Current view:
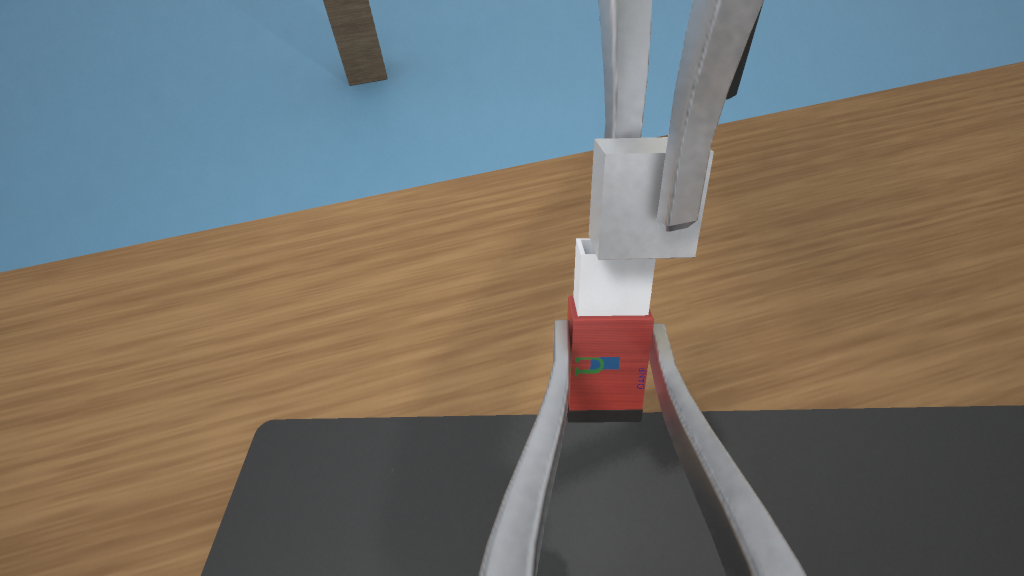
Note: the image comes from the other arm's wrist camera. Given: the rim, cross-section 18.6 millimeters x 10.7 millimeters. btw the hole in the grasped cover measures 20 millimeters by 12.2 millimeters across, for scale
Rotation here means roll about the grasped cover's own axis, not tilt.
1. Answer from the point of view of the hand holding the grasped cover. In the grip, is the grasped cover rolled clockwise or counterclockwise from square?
clockwise
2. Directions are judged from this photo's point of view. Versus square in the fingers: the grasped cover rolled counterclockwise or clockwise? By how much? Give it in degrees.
clockwise, 22°
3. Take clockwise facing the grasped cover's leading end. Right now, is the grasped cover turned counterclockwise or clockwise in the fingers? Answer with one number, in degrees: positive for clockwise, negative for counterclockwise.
-22
